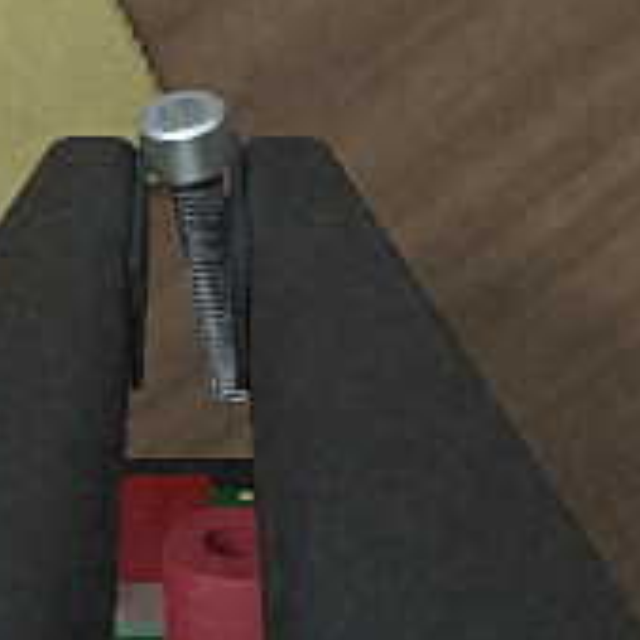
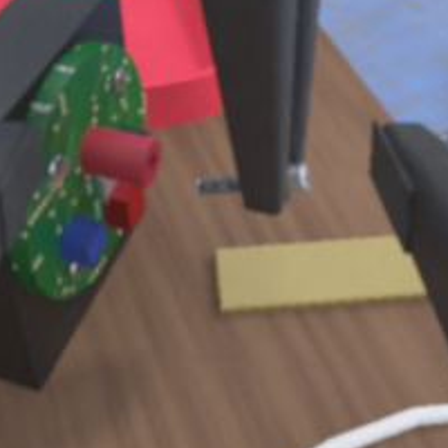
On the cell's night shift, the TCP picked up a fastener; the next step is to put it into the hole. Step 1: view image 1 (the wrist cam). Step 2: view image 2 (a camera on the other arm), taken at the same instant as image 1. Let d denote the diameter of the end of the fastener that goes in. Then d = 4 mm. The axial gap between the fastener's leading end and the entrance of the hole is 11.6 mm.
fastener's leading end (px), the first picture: (238, 385)
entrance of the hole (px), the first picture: (236, 541)
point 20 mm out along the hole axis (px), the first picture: (239, 305)
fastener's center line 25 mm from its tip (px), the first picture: (181, 112)
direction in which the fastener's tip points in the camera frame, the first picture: [0.18, 0.82, 0.55]
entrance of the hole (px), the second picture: (151, 163)
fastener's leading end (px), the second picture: (199, 187)
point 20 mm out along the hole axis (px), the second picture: (233, 182)
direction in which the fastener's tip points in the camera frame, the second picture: [-0.94, 0.10, 0.32]
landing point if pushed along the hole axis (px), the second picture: (153, 176)
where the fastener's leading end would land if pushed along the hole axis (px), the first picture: (237, 516)
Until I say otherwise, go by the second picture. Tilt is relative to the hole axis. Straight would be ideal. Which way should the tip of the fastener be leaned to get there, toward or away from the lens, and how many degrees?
Toward the lens, 4°
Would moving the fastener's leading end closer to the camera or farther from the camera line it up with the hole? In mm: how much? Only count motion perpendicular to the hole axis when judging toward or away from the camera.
closer, 2.8 mm
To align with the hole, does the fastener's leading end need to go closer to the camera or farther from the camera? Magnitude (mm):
closer, 2.8 mm
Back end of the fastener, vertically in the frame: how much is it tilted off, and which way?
18°, up
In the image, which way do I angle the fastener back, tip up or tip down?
Tip up
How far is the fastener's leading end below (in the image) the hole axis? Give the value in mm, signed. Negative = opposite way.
2.9
